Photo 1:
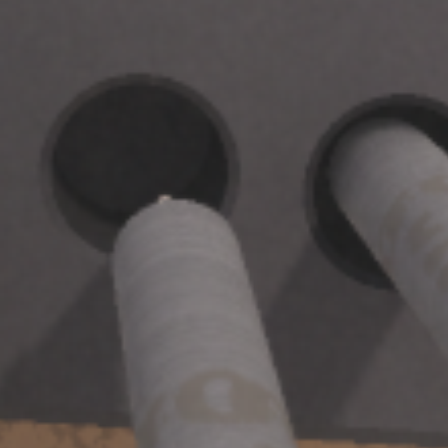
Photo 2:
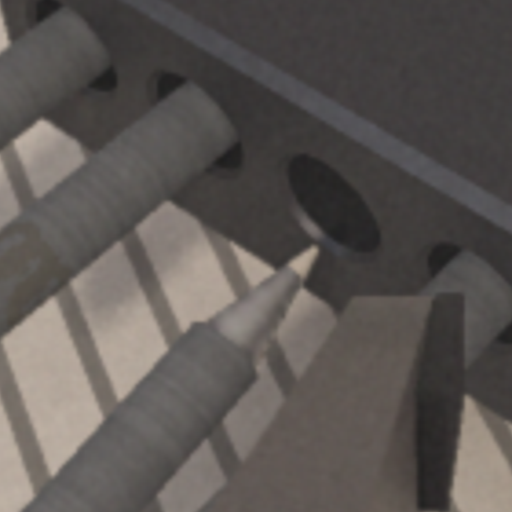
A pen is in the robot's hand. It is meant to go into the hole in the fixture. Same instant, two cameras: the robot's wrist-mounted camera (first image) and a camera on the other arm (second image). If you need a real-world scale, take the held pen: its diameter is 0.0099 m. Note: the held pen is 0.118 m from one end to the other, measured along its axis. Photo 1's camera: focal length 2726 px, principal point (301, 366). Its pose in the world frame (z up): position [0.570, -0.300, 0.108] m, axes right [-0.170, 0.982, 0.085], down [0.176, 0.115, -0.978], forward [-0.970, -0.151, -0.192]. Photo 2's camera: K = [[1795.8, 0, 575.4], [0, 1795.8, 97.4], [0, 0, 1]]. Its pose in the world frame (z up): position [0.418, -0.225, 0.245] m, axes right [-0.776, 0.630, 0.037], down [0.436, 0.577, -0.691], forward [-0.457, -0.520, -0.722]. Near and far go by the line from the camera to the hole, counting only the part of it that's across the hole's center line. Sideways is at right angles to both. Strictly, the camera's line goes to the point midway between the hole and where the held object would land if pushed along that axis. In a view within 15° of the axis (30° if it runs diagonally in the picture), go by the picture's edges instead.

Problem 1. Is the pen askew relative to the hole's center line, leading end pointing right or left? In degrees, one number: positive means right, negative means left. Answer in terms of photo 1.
-1.1
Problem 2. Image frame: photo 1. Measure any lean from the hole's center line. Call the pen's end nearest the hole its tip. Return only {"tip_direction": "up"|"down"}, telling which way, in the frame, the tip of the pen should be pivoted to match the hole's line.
{"tip_direction": "down"}
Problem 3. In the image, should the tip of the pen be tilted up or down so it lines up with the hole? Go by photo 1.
down
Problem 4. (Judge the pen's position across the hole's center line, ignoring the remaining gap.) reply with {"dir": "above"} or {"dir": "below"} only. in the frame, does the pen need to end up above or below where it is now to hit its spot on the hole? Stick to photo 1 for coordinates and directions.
{"dir": "above"}
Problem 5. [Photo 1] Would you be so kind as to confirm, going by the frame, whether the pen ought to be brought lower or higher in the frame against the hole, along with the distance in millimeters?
Higher, 1.8 mm
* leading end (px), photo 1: (164, 203)
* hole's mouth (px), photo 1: (139, 174)
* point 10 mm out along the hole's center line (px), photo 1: (143, 190)
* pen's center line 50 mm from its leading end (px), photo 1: (208, 414)
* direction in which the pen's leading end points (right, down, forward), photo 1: [-0.11, -0.33, 0.94]
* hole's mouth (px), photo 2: (328, 209)
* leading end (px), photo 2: (315, 249)
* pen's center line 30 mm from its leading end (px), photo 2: (145, 440)
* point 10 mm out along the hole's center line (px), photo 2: (271, 260)
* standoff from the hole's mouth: 4.7 mm
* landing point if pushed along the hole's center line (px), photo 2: (341, 225)
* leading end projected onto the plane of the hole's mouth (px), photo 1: (161, 195)
